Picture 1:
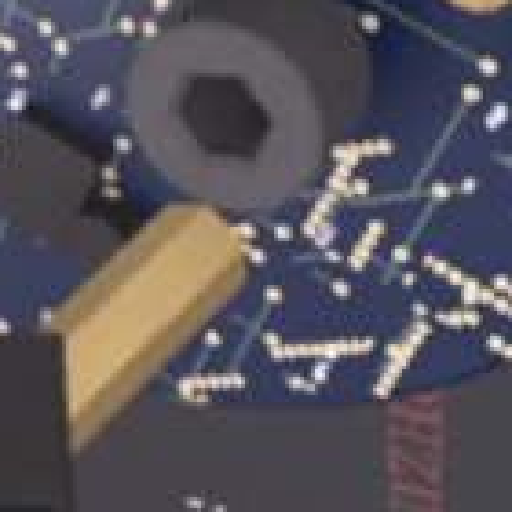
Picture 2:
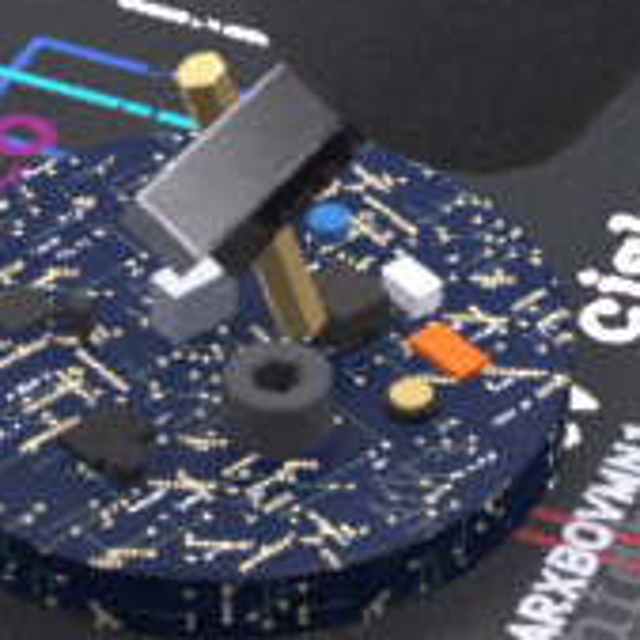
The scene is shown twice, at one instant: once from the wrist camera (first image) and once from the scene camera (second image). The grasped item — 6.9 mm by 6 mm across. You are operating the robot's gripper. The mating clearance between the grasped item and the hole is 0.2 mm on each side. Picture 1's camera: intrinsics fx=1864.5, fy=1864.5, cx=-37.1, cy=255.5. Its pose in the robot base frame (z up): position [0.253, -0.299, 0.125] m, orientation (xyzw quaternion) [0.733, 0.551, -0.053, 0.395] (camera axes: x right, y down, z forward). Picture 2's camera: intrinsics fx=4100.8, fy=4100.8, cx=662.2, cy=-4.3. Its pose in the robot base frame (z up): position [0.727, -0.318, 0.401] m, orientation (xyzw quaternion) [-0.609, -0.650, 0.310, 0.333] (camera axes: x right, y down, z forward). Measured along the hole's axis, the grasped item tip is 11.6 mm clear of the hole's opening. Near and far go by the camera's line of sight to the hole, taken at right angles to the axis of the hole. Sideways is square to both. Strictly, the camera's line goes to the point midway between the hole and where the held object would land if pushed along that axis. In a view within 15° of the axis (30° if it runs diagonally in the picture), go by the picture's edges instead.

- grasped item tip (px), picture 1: (211, 238)
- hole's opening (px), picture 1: (219, 121)
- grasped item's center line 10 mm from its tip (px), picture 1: (113, 334)
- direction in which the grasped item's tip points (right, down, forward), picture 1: [0.67, -0.60, 0.45]
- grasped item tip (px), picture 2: (303, 325)
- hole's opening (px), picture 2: (277, 373)
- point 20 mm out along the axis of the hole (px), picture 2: (277, 262)
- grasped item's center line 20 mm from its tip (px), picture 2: (261, 221)
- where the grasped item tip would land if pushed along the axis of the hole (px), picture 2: (303, 389)
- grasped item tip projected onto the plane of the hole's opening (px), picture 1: (283, 151)
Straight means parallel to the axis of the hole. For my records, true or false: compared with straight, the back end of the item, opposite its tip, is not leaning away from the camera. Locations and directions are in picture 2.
True
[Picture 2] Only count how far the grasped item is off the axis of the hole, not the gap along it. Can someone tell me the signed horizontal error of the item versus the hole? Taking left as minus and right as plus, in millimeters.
+3.6 mm
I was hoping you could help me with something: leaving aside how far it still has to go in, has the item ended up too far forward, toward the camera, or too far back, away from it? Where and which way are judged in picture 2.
forward
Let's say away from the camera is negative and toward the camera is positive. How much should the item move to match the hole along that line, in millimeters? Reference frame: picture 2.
-3.3 mm
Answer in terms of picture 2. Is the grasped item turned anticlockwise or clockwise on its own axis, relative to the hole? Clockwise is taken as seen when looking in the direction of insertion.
anticlockwise
